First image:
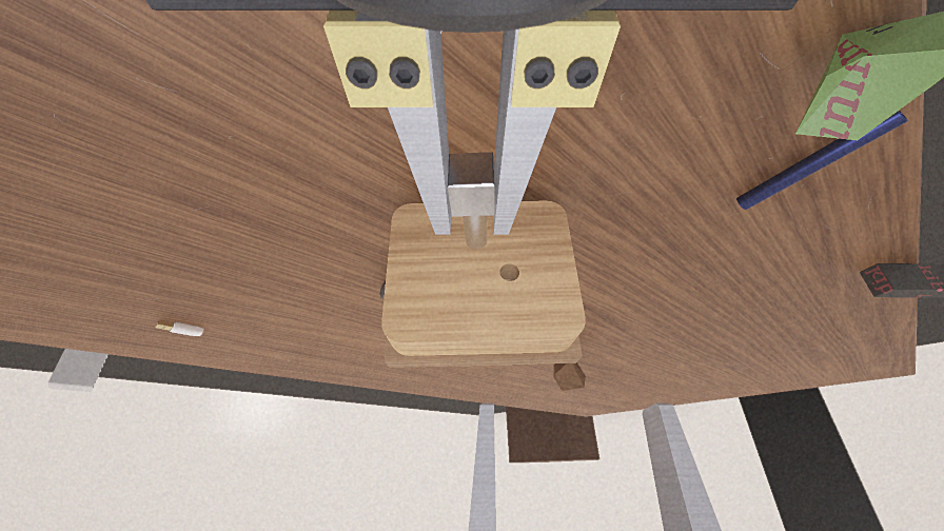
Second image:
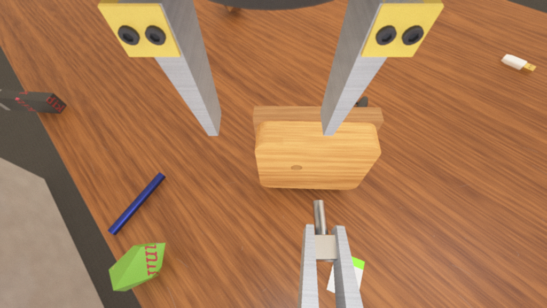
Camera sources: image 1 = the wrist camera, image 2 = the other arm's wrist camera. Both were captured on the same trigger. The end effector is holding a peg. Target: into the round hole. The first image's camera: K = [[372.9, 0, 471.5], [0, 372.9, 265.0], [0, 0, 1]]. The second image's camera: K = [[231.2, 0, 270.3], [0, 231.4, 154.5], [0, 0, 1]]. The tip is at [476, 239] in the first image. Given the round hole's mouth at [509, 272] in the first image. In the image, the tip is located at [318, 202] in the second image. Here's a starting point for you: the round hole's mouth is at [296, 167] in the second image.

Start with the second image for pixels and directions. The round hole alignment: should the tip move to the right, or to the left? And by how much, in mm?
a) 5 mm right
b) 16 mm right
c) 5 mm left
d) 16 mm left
d
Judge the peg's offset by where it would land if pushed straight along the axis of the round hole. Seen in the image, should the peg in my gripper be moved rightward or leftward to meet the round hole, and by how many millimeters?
Leftward, 16 mm
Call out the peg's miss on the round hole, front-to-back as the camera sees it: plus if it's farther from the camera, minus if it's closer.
+2 mm
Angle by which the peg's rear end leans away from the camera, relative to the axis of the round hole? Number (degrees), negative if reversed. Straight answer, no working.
1
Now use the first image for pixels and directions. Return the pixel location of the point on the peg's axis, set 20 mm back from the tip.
[474, 209]
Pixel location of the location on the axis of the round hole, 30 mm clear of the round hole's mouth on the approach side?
[516, 237]
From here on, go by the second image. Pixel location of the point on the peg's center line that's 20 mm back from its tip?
[321, 229]
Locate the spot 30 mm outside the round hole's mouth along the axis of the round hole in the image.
[296, 203]
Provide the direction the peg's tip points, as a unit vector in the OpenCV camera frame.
[0.00, -0.86, 0.50]
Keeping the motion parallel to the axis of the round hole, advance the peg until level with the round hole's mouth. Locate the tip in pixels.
[316, 168]
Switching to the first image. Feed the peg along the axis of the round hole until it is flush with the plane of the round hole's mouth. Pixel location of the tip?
[475, 271]
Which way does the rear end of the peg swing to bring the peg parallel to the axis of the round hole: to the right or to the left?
Right
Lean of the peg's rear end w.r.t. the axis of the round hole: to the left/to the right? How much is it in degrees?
3° left
